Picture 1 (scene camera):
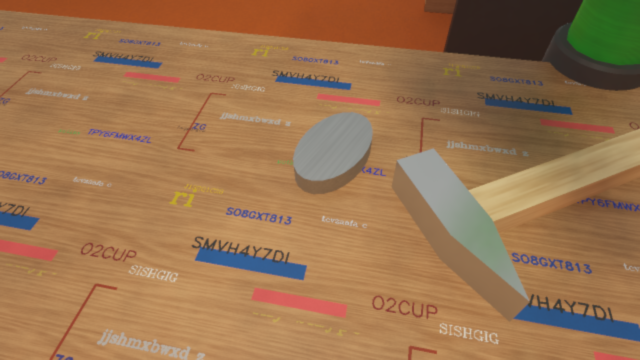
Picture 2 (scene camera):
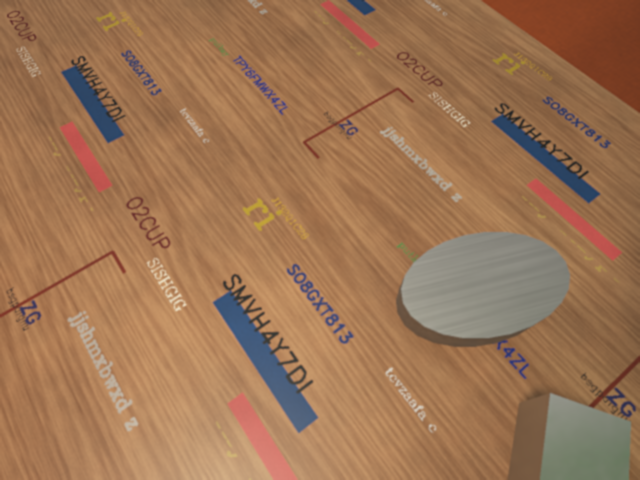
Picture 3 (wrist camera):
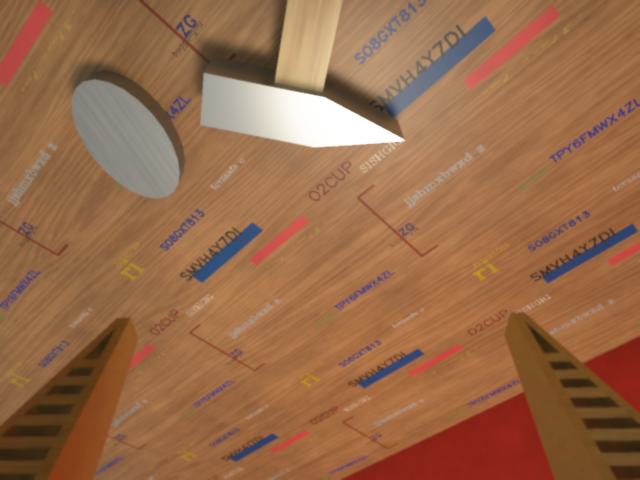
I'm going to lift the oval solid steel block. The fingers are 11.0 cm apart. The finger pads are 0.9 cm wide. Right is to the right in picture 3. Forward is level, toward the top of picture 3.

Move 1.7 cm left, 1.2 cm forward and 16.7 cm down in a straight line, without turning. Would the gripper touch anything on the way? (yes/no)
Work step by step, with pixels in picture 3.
Path of the gripper's tip: (321, 326) to (287, 89)
Height above the table: 17.5 cm to 0.7 cm
Nothing is in the way.
Answer: no
